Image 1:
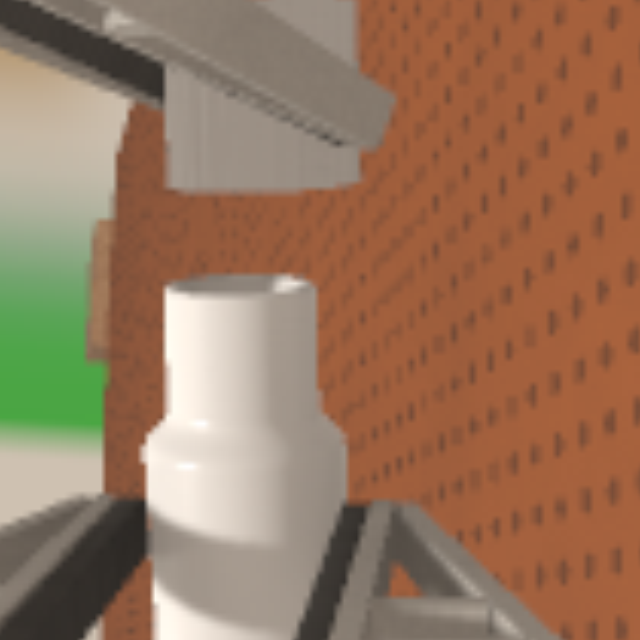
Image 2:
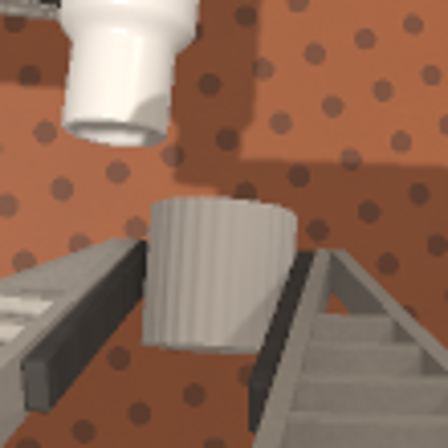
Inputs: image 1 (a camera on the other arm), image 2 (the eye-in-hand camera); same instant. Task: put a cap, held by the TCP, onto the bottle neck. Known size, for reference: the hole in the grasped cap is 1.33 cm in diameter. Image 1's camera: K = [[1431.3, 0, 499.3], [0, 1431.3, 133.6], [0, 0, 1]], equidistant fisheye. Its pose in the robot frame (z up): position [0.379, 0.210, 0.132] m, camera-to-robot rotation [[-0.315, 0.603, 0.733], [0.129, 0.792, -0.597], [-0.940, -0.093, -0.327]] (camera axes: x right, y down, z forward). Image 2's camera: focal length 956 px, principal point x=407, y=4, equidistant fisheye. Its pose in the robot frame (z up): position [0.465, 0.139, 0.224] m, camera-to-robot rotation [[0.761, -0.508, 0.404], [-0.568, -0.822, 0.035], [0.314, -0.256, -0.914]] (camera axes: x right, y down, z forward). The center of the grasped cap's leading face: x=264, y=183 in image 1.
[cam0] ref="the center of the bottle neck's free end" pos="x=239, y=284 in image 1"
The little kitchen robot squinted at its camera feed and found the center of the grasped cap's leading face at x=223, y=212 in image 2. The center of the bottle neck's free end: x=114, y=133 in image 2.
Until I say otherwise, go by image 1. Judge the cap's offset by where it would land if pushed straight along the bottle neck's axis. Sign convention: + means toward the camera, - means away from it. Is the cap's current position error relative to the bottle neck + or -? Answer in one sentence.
The error is -.
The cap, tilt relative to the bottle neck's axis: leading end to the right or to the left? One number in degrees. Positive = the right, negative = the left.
1
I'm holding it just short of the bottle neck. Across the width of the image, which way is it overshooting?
To the right.
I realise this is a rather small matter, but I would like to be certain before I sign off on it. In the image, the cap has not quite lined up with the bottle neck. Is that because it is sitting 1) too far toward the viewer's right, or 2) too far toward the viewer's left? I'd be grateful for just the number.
1
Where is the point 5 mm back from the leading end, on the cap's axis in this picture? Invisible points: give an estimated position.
x=262, y=127
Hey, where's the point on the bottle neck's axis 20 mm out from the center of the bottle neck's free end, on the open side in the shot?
x=235, y=33
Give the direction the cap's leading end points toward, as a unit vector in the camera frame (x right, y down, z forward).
[0.02, 1.00, 0.06]
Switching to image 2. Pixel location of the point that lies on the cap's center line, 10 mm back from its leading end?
x=219, y=295
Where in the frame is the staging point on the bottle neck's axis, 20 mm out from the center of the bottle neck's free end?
x=98, y=308
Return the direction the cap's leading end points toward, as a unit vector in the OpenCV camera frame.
[0.01, -0.91, 0.41]
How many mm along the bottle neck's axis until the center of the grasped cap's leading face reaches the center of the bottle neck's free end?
6.9 mm
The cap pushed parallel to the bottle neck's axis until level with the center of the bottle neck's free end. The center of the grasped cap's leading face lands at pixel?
x=227, y=156
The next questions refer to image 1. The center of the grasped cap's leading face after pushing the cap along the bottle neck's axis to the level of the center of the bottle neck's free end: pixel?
x=266, y=259
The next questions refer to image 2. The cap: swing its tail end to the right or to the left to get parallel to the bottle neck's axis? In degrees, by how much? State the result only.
0°
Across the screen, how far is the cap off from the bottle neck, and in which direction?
13.6 mm to the right
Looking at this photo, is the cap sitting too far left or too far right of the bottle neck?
It's sitting too far right.
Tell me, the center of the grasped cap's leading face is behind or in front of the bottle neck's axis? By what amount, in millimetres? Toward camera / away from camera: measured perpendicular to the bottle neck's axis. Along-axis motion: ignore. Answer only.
5.5 mm behind
